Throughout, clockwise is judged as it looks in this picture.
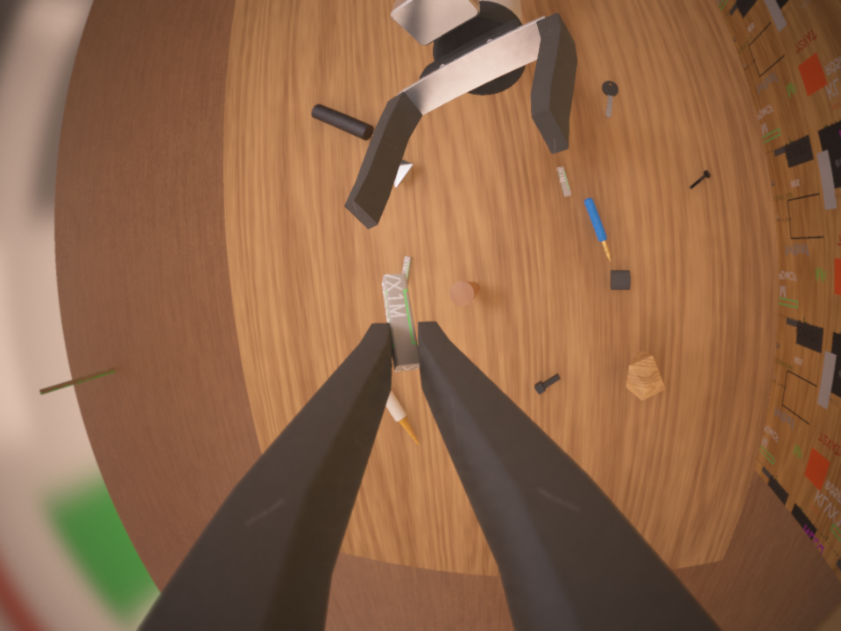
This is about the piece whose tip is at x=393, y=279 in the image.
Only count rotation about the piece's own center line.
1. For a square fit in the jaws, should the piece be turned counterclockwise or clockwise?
counterclockwise
